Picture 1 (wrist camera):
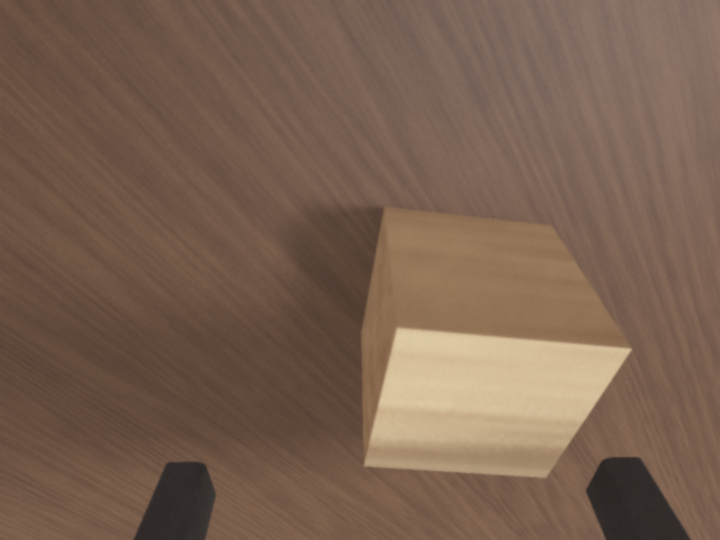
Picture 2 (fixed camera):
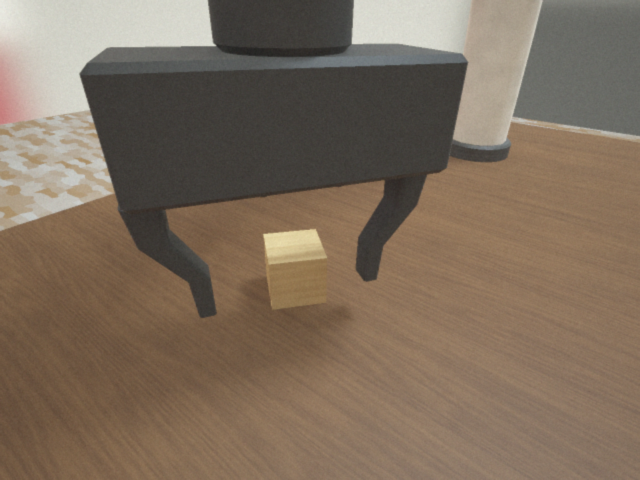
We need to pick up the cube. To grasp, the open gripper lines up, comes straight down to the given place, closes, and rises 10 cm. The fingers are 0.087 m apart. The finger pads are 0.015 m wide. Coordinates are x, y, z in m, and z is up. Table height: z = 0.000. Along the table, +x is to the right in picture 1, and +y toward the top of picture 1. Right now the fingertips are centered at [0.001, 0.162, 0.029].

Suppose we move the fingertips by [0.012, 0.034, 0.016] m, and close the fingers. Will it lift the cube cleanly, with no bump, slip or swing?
No.

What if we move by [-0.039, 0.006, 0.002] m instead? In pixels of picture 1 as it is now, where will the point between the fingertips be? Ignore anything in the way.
[222, 473]

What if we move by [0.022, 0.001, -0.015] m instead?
[486, 418]
